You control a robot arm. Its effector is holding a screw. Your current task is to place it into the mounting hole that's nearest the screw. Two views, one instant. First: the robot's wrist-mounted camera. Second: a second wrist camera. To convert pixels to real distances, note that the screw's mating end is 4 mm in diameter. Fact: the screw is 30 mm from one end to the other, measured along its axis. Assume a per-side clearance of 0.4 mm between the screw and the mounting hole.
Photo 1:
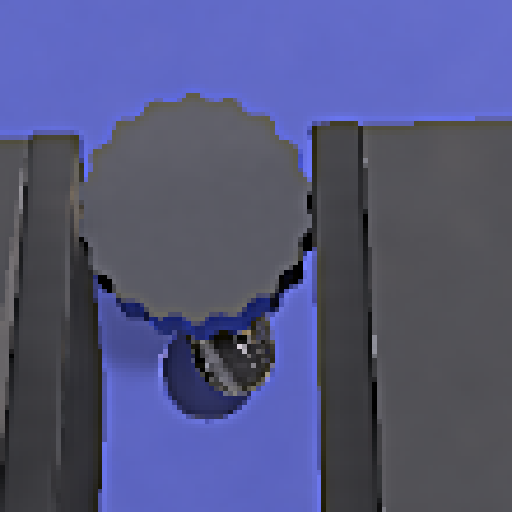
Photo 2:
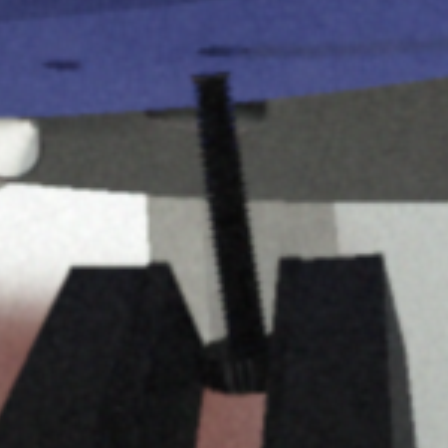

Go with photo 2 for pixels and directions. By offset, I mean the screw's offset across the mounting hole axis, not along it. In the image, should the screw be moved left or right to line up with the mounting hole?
Right

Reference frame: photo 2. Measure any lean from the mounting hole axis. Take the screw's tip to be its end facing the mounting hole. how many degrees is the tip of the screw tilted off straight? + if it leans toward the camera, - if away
+13°

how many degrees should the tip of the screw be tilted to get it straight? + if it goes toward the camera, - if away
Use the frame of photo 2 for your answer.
-13°

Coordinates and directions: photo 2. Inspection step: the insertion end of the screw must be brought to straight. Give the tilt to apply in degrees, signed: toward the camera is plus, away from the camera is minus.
-13°

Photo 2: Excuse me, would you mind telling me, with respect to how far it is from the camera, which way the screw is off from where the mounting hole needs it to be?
Too far from the camera

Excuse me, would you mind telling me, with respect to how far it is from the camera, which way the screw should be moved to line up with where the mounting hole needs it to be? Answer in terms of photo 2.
Nearer the camera

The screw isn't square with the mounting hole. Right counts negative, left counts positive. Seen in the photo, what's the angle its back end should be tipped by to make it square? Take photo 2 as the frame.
4°

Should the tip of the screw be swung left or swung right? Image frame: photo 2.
It should be swung right.

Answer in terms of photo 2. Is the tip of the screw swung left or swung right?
It's swung left.
